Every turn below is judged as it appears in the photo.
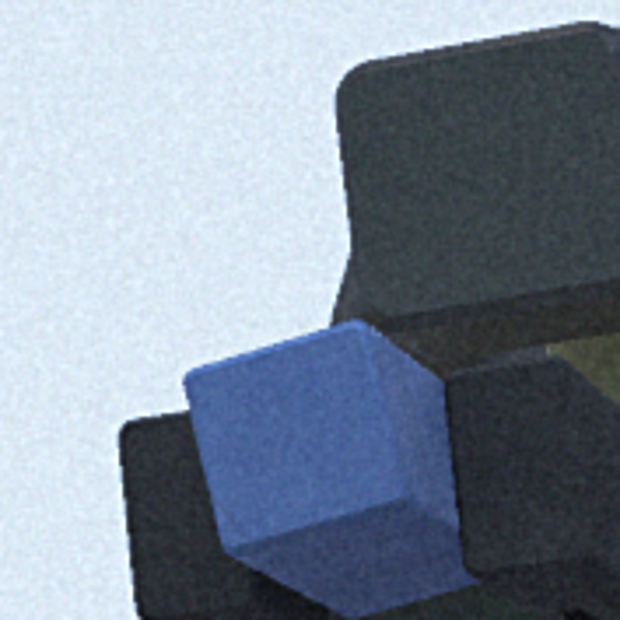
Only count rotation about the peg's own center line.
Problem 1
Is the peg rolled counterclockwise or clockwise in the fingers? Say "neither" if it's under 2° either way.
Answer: counterclockwise

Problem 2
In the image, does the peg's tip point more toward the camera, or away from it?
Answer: toward

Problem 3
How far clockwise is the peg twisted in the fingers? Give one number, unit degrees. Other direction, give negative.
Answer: -8
